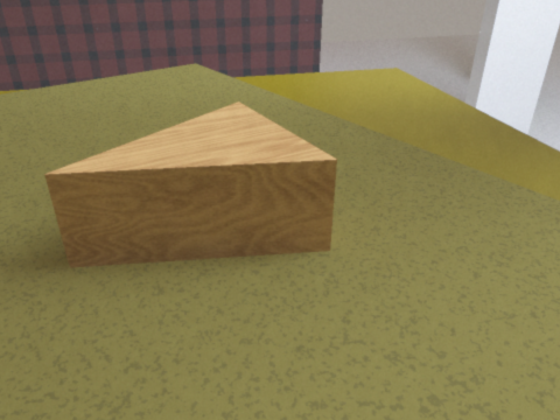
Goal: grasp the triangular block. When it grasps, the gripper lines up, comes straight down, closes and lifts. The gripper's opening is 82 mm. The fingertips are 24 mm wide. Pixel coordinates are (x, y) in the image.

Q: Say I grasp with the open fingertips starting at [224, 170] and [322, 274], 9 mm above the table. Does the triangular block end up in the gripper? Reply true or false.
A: false
